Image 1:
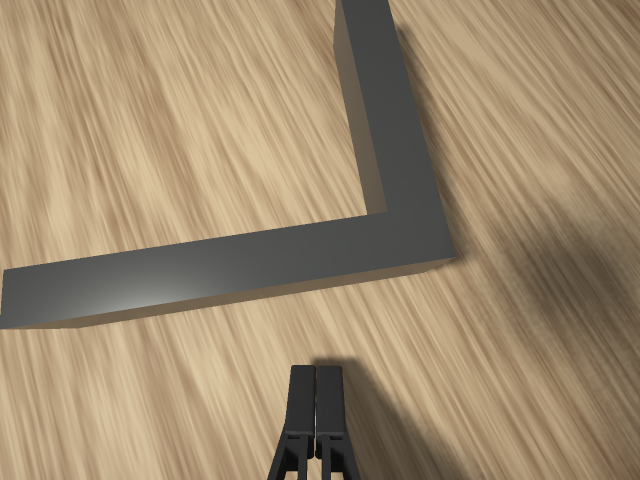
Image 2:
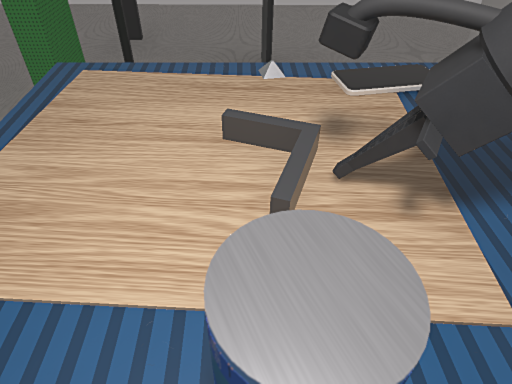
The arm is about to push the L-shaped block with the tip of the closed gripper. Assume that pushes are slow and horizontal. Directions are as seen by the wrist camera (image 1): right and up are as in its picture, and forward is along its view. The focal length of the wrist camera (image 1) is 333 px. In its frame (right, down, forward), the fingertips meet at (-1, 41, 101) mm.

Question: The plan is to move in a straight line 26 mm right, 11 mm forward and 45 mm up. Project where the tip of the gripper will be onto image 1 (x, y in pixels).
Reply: (392, 230)

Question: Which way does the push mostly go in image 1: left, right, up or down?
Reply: up

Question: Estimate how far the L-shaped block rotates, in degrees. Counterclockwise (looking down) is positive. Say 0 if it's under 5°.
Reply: 12
